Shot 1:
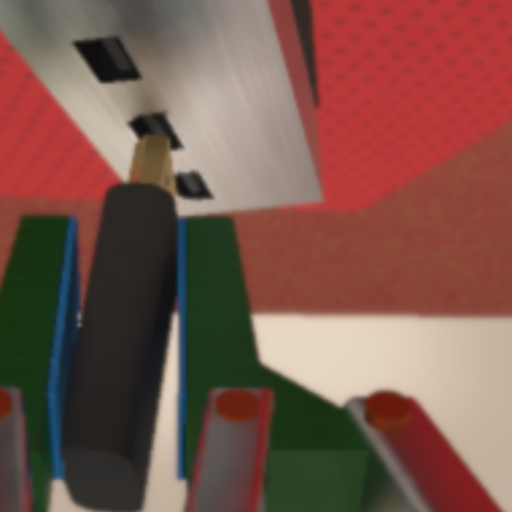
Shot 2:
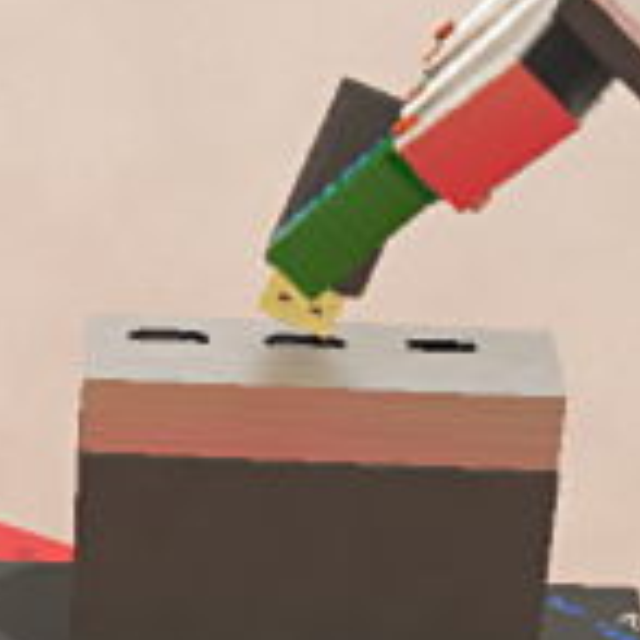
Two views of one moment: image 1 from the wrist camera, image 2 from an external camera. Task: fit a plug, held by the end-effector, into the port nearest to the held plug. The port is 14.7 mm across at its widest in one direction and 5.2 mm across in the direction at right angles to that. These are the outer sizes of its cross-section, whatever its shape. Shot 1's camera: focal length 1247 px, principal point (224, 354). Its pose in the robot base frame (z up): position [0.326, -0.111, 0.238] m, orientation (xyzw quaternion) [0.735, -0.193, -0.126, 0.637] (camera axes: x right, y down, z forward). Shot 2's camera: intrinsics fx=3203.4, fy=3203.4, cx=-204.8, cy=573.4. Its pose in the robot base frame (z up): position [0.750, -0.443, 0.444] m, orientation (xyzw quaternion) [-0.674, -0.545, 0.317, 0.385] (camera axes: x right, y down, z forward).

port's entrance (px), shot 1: (155, 133)
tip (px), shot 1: (156, 166)
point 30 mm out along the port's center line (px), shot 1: (168, 364)
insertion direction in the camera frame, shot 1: [-0.06, -0.99, 0.16]
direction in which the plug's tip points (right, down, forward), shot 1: [0.12, -0.88, 0.46]
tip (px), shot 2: (291, 321)
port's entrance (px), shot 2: (304, 340)
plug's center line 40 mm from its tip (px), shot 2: (382, 122)
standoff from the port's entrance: 4 mm
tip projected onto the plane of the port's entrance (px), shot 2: (289, 338)
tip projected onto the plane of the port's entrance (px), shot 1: (154, 140)

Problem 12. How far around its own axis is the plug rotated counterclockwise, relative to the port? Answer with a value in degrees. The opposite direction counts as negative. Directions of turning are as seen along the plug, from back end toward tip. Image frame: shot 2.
-6

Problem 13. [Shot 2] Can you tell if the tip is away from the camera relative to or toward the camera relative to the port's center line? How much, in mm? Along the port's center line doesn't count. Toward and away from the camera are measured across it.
0 mm

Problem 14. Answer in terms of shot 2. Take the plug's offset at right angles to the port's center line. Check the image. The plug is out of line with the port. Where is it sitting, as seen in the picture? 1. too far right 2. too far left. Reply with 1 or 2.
2

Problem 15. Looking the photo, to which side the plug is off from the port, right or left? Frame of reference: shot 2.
Left

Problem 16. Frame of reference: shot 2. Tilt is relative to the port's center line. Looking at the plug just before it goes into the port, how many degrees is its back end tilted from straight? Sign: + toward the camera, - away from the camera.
-9°

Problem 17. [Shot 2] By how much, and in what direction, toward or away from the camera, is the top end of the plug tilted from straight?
9° away from the camera

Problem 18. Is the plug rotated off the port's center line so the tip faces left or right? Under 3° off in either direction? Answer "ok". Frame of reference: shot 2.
left
